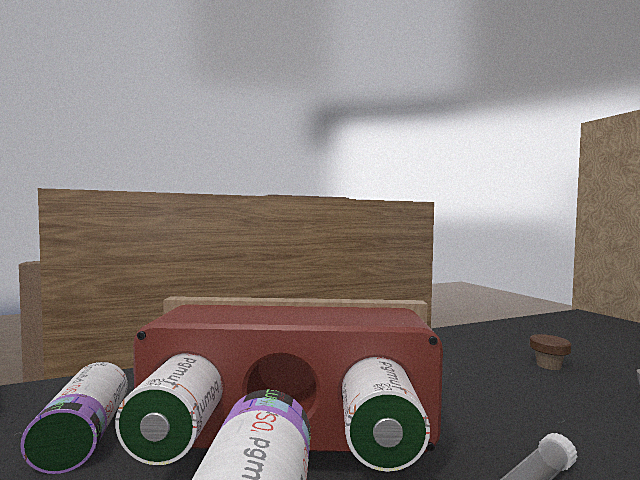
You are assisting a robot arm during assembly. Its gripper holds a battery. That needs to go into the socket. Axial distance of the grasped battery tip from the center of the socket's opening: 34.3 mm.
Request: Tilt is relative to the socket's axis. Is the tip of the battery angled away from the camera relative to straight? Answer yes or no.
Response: yes
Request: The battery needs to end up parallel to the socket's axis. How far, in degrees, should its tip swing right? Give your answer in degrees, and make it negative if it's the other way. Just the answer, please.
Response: -1
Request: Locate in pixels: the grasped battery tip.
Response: (267, 431)
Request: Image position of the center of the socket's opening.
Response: (281, 391)
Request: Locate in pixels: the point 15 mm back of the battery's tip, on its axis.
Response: (260, 455)
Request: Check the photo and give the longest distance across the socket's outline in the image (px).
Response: 71
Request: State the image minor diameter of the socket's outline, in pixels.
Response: 68
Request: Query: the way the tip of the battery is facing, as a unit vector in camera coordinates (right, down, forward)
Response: [0.02, -0.01, 1.00]
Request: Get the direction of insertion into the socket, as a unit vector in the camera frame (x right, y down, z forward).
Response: [0.03, -0.06, 1.00]
